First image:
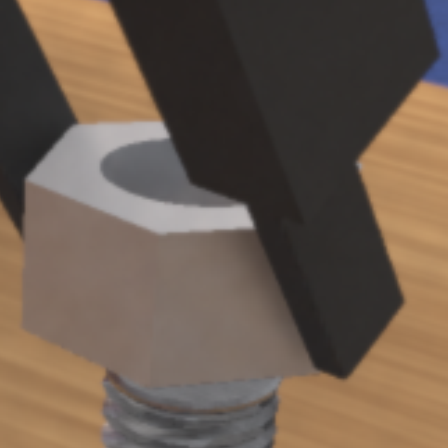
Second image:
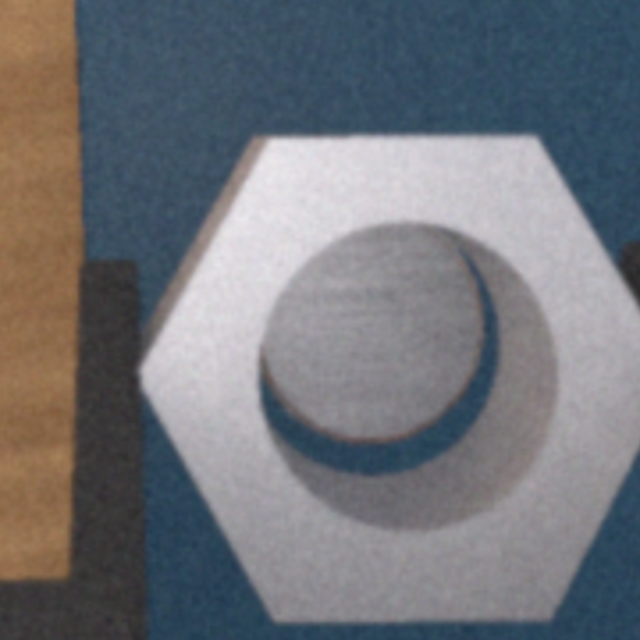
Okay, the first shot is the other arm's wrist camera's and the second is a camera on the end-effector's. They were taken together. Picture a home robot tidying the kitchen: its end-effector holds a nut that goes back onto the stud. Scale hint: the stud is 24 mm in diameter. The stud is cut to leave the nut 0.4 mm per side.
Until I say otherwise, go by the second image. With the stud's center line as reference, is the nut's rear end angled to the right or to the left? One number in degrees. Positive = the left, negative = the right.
0
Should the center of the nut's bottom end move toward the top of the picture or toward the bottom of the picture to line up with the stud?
Up
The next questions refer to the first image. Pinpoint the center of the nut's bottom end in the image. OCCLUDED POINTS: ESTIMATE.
[188, 318]
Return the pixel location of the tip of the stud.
[193, 364]
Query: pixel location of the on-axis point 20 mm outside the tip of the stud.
[203, 223]
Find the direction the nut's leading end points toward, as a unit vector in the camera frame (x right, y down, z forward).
[-0.08, 0.89, 0.44]
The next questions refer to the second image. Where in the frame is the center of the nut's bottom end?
[370, 341]
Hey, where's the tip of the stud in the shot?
[369, 325]
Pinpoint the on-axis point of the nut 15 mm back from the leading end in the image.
[397, 364]
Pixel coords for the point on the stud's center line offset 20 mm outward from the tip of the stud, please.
[404, 354]
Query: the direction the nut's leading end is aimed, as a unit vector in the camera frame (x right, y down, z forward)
[-0.03, 0.12, 0.99]
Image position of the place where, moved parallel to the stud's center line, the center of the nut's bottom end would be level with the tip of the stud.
[360, 332]
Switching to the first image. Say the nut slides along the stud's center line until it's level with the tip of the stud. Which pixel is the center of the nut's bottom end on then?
[185, 363]
